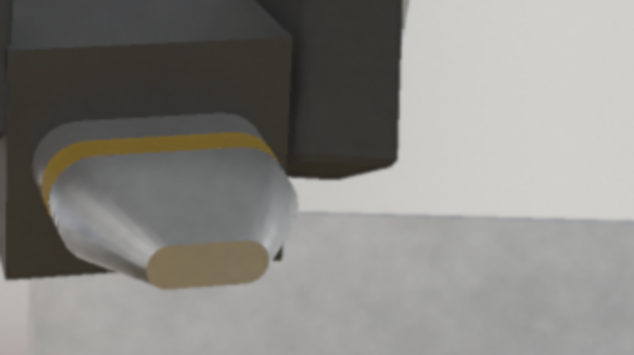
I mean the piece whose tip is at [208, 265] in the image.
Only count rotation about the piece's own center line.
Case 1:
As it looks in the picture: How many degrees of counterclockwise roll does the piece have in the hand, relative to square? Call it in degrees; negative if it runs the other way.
8
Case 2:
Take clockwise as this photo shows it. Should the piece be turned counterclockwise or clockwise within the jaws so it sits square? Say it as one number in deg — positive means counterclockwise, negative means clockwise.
-8
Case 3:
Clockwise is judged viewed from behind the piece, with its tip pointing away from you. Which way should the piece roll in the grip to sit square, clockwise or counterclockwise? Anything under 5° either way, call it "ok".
Counterclockwise
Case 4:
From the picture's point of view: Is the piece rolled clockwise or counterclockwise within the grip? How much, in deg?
Counterclockwise, 8°
